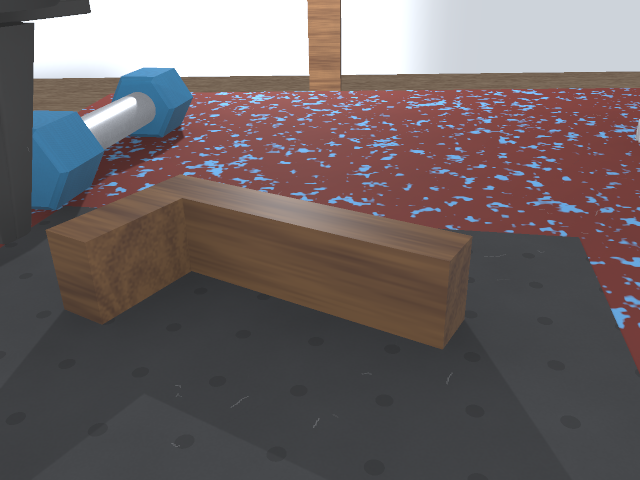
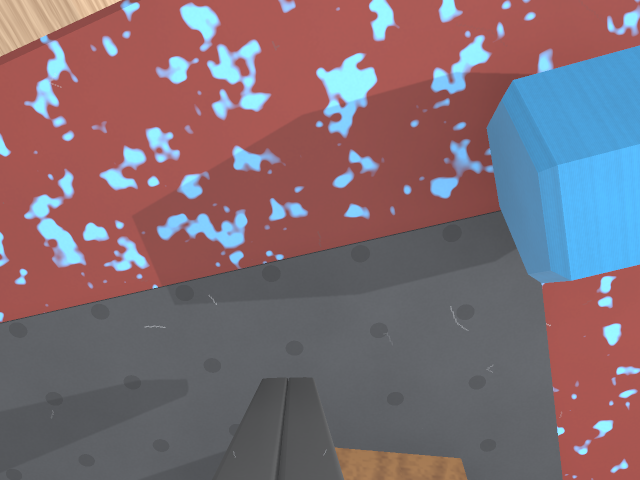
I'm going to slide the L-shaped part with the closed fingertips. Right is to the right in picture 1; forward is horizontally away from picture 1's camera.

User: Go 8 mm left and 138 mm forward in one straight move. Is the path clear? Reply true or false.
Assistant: false
